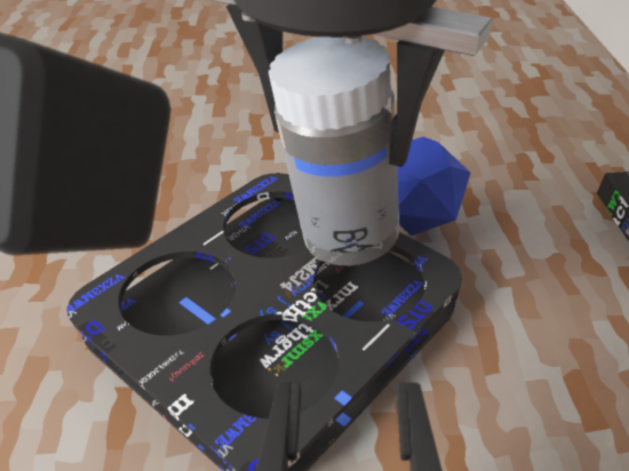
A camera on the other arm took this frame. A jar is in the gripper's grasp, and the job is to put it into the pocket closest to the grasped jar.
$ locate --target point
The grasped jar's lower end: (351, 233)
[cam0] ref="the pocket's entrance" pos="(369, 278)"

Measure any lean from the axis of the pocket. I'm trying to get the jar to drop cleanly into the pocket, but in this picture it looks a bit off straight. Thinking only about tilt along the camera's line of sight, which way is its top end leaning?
Toward the camera

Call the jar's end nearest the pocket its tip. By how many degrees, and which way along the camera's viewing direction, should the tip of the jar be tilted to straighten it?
2° toward the camera

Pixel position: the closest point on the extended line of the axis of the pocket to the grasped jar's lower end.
(370, 256)

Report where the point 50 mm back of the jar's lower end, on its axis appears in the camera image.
(338, 136)

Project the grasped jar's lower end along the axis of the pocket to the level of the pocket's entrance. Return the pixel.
(351, 256)

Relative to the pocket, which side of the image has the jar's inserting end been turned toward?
Right

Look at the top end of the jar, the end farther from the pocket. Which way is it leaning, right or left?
Left

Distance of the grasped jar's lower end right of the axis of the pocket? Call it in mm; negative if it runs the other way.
-9

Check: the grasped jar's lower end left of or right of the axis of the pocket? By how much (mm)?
Left, 9 mm

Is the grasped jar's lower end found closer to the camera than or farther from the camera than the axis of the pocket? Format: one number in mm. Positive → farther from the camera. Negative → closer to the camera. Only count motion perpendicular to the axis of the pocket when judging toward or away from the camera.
15

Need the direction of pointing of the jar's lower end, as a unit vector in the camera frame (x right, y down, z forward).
[0.10, 0.60, 0.80]
